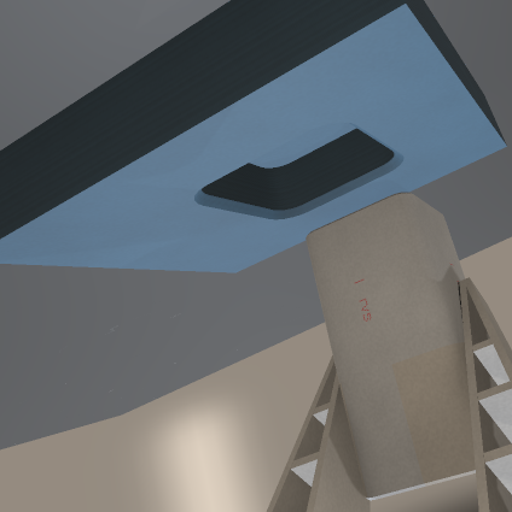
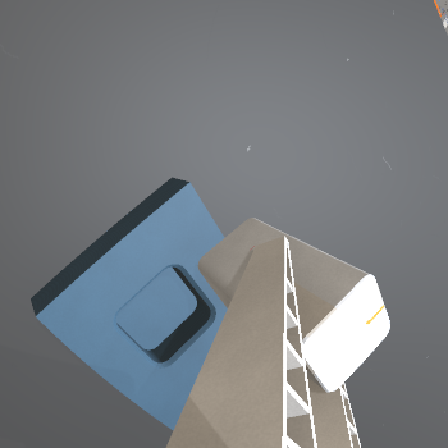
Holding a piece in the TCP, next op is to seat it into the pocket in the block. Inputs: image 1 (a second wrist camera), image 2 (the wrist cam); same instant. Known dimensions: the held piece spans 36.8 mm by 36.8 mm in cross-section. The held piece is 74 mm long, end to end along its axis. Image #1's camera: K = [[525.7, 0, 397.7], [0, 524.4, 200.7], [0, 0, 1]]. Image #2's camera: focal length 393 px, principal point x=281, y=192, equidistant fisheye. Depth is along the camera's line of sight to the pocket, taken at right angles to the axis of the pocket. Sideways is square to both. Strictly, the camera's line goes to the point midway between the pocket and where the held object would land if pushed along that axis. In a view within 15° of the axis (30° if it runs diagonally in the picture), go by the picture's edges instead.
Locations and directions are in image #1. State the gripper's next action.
Tilt the piece's rear end 3° right and 5° to the far side, pivoting on its tip. Shift the piece 14.4 mm left and 40.8 mm to the near side. Then guide it straight in.
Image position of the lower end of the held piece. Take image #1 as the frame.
x=377, y=225
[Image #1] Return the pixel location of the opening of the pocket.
x=307, y=178
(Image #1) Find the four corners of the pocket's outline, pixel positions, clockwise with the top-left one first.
x=191, y=198, x=336, y=121, x=403, y=162, x=287, y=219
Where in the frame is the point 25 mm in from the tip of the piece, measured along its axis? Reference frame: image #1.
x=399, y=299
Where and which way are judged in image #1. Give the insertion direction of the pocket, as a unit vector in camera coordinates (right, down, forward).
[-0.33, -0.90, 0.28]
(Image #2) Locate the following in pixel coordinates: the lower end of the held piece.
x=241, y=264
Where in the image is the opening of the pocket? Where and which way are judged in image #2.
x=167, y=318
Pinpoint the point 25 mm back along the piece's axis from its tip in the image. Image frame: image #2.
x=271, y=285
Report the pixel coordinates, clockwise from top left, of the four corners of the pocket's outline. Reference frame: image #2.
x=112, y=320, x=175, y=262, x=216, y=315, x=162, y=369
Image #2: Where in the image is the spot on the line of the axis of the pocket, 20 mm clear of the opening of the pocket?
x=188, y=337
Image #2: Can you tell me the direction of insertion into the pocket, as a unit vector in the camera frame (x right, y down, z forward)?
[-0.66, -0.14, 0.74]
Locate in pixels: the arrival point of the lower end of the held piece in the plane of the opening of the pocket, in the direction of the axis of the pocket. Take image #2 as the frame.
x=233, y=261
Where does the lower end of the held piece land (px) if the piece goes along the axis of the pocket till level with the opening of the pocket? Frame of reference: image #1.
x=371, y=207
